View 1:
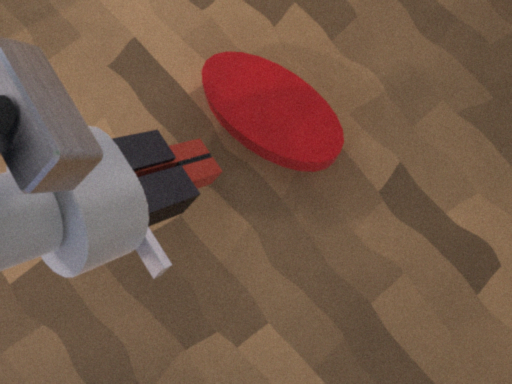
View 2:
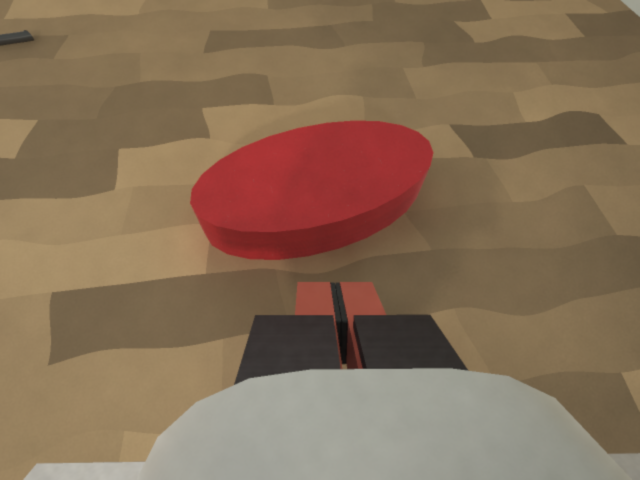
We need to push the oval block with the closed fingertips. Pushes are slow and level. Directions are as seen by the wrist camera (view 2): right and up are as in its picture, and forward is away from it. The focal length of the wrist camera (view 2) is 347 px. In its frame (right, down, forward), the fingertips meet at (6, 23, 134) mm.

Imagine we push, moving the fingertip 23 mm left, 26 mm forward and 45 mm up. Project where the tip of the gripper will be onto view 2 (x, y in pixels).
(281, 193)

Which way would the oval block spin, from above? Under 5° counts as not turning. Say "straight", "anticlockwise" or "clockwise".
clockwise

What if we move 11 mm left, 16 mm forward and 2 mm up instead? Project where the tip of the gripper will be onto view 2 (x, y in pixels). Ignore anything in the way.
(308, 288)

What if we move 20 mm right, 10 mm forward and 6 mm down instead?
(382, 310)
